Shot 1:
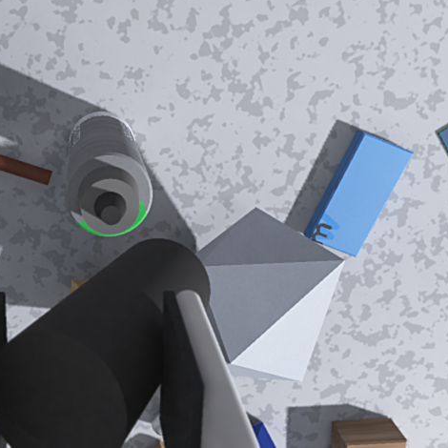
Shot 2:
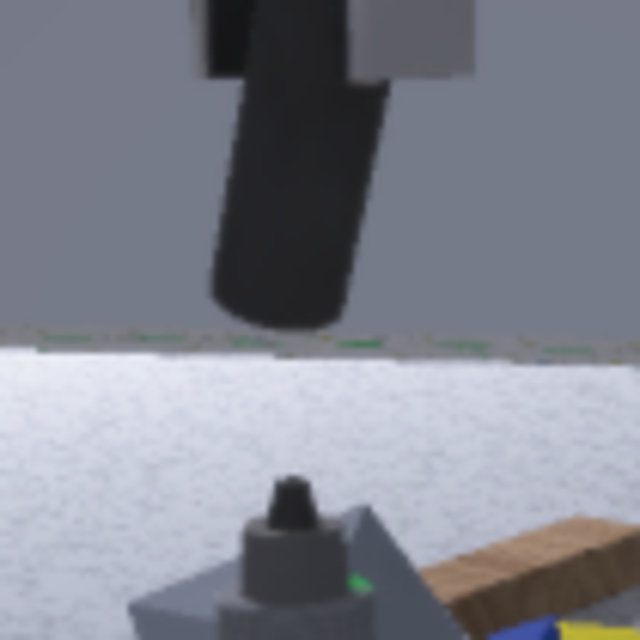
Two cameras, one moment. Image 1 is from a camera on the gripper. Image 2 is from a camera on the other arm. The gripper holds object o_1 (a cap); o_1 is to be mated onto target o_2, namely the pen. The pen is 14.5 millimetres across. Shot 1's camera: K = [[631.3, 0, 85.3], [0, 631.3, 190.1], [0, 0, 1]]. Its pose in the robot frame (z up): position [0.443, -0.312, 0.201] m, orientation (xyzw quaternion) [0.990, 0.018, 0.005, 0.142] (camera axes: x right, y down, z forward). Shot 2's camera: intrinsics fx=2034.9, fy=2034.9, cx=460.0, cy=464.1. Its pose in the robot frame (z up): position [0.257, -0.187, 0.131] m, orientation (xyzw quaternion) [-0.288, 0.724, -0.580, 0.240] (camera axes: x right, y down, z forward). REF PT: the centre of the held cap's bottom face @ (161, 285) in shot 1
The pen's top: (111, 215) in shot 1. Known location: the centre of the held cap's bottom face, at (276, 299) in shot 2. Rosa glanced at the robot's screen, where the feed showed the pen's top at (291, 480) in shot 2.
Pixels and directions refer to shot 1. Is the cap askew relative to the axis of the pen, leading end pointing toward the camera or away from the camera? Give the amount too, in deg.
Away, 11 degrees
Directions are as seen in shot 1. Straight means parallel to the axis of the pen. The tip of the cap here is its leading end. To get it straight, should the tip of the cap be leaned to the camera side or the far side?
Lean it 11° to the camera side.
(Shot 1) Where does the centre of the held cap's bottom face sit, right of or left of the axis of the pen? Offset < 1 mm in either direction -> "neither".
Right
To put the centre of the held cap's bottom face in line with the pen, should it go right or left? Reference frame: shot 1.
Left
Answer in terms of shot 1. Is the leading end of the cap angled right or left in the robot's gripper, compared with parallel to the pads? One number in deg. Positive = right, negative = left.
23
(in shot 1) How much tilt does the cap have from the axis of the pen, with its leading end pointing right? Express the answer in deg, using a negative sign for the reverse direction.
21
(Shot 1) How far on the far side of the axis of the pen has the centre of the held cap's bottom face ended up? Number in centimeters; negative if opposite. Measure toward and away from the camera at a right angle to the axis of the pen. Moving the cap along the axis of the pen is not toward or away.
0.77
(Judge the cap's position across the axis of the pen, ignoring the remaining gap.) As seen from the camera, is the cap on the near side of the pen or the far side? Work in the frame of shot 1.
far
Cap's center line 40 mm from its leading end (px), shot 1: (74, 382)
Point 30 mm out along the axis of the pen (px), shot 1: (119, 272)
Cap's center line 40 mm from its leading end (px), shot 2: (330, 10)
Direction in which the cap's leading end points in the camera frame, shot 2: [-0.21, 0.83, 0.52]
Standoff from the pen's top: 2.21 cm
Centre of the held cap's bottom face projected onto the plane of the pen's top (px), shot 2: (282, 463)
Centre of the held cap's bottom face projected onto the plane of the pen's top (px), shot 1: (149, 242)
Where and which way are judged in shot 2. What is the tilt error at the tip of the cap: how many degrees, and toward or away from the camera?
21° away from the camera
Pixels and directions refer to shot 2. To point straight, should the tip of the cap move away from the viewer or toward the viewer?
toward
